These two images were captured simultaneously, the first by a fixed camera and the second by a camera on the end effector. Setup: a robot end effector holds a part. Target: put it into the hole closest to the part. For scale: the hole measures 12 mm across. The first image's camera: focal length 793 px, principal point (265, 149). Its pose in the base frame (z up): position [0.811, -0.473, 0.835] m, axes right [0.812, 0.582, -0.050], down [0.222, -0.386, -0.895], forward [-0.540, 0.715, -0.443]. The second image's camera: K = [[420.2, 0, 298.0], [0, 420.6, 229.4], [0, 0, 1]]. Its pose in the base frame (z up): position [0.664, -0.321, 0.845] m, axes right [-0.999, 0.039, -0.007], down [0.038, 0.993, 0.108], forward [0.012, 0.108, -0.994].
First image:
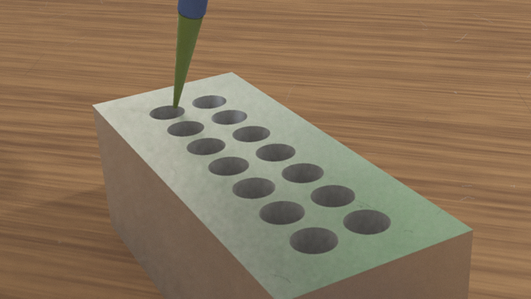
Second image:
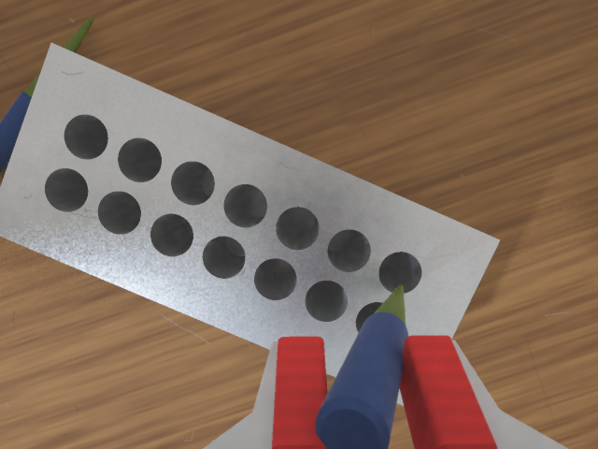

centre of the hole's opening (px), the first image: (167, 112)
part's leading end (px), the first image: (175, 107)
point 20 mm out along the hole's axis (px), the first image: (160, 56)
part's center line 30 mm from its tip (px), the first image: (188, 30)
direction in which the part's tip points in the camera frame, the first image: [-0.20, 0.79, 0.58]
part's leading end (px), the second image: (400, 287)
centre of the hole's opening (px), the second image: (400, 273)
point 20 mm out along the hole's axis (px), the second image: (420, 291)
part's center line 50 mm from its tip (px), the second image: (375, 361)
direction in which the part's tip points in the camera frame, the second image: [0.31, -0.12, 0.94]
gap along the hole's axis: 0.4 mm
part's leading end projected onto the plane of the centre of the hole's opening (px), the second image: (400, 287)
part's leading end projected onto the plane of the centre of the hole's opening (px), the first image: (175, 108)
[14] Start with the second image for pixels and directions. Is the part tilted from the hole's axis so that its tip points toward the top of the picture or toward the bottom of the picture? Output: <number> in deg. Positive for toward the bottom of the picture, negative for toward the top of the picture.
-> -1
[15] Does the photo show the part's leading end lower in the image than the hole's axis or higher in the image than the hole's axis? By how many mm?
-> lower, 4.0 mm
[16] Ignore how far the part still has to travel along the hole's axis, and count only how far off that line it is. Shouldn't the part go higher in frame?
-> Yes
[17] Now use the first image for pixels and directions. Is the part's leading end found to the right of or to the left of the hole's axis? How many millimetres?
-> right, 2.8 mm
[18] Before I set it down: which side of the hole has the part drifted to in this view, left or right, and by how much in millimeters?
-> Right, 2.8 millimeters
